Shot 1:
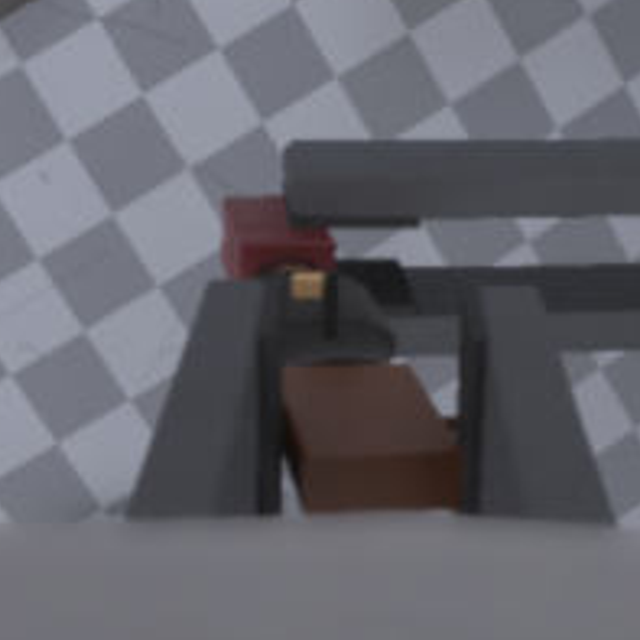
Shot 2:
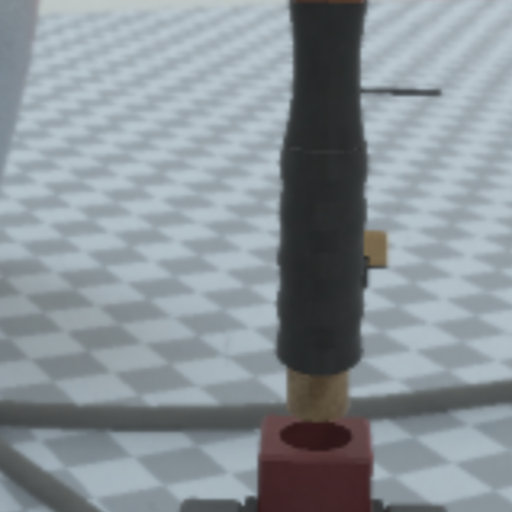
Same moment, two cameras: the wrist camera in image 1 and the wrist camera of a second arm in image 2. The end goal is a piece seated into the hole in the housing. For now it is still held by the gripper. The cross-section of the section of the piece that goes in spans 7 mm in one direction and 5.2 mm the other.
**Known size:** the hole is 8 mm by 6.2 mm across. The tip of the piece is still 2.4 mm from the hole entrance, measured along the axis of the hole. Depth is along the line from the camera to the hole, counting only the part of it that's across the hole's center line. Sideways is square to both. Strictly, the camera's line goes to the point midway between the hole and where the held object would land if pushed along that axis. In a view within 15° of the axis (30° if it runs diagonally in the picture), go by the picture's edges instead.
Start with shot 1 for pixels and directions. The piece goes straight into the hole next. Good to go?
Yes. It's lined up and straight, so slide it straight in.
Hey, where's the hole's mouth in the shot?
(288, 281)
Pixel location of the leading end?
(293, 287)
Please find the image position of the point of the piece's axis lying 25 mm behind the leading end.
(326, 359)
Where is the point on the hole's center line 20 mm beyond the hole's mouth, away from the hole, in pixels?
(312, 336)
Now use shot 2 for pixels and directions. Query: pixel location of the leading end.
(317, 409)
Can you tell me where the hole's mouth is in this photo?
(316, 435)
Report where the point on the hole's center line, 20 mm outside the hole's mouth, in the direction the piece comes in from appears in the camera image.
(322, 204)
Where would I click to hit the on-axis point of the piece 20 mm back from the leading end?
(323, 175)
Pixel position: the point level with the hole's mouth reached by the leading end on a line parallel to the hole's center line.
(316, 436)
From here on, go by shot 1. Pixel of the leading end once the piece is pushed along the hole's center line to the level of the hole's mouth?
(290, 281)
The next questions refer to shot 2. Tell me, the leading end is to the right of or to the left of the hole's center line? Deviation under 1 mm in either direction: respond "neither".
neither
